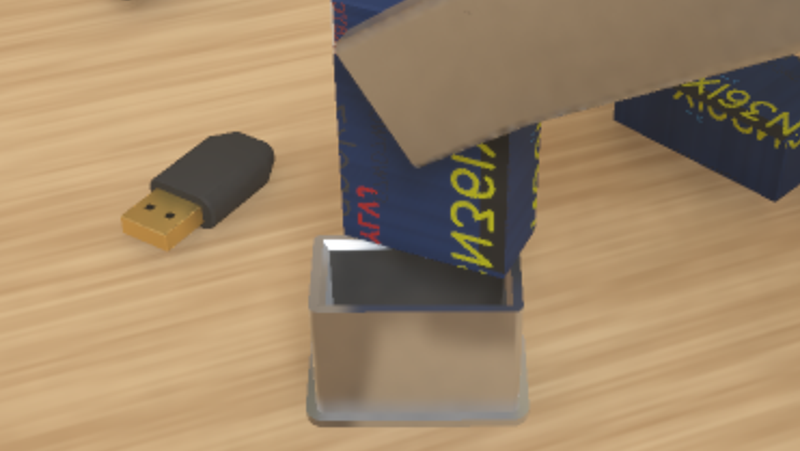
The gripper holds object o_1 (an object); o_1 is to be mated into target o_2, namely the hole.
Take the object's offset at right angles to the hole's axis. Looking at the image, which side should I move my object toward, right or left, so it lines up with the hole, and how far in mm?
Left, 4.3 mm

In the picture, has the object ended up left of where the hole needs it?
No

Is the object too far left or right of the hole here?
right

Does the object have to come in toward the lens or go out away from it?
in

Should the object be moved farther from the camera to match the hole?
No

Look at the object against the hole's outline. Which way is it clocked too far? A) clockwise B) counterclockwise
A

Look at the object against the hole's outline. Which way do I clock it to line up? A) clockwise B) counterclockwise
B
